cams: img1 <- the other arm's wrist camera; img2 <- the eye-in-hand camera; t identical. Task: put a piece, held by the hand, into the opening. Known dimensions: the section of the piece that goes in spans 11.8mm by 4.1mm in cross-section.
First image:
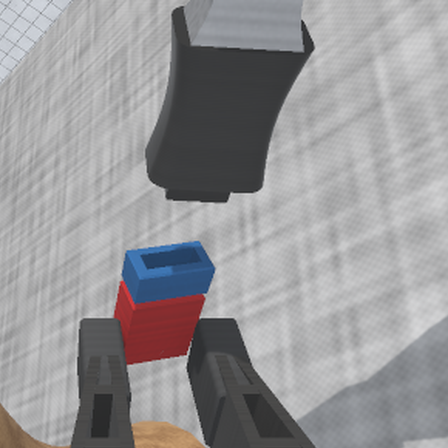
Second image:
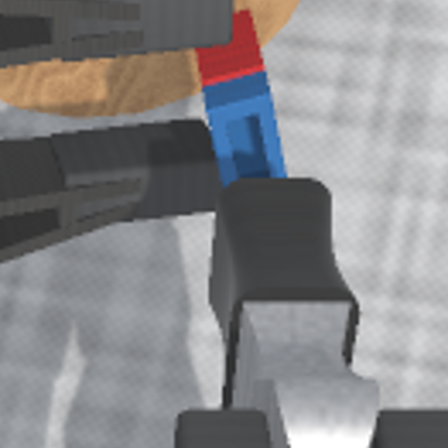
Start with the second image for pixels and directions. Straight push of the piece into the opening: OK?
No. Turn the piece 16° counterclockwise, as seen from its tail end. Shift the piece 2 mm closer to the camera. Then push it straight in.
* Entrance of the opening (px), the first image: (170, 258)
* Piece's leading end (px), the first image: (194, 195)
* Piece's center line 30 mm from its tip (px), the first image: (239, 36)
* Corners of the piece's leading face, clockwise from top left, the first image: (164, 187), (222, 190), (225, 203), (166, 200)
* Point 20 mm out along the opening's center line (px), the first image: (192, 176)
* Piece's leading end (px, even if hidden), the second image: (263, 224)
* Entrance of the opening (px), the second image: (249, 156)
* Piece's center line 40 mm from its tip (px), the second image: (296, 409)
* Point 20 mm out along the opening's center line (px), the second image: (265, 231)
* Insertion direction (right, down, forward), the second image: [0.02, -0.68, 0.74]
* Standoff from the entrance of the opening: 16 mm
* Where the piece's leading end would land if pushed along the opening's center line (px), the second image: (251, 166)
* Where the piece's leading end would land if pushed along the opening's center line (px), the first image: (177, 257)

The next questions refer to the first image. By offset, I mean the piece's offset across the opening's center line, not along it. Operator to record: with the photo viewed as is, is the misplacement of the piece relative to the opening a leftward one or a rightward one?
Rightward

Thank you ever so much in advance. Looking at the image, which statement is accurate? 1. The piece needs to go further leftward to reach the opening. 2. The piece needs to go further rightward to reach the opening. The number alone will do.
1
